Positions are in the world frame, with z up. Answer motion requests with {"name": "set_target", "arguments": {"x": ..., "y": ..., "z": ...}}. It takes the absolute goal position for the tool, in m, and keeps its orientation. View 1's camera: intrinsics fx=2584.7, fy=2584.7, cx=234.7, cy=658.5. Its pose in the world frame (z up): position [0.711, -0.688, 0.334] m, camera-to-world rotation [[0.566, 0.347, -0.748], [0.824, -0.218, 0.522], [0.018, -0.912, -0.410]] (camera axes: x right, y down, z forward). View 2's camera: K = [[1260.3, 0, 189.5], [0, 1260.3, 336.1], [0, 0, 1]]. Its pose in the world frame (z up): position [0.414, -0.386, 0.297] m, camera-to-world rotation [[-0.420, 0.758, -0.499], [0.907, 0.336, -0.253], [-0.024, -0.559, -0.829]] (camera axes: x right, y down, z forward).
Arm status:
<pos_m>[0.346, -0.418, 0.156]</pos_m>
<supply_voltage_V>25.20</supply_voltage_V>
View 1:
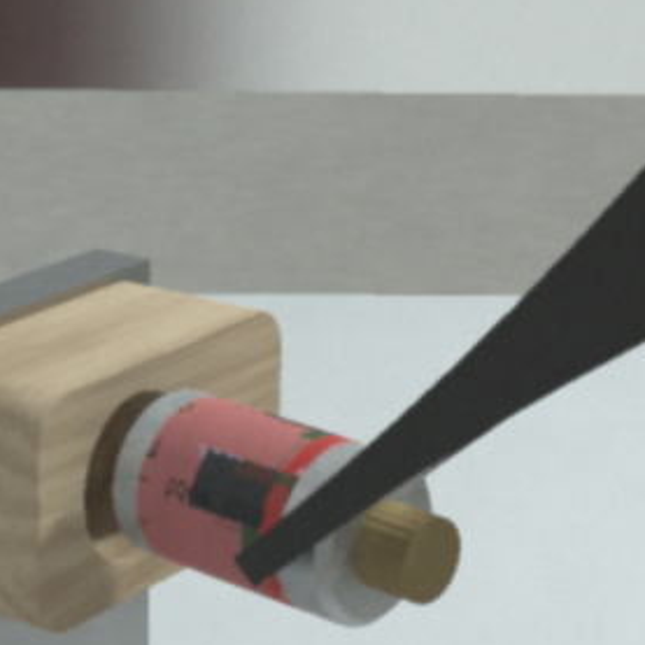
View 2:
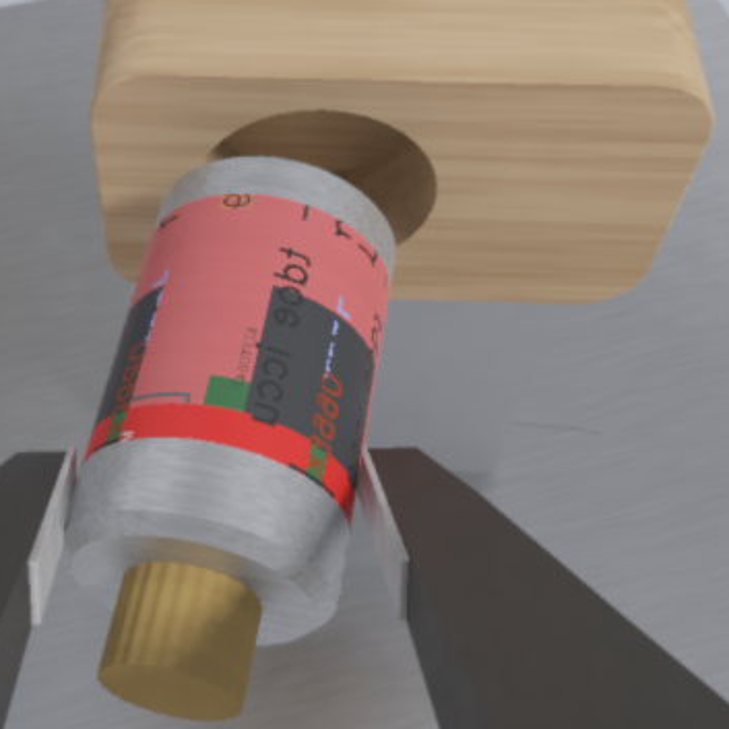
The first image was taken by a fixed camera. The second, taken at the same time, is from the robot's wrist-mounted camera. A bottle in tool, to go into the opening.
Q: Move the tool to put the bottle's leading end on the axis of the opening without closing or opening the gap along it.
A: {"name": "set_target", "arguments": {"x": 0.344, "y": -0.413, "z": 0.150}}
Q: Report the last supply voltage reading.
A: 25.20 V
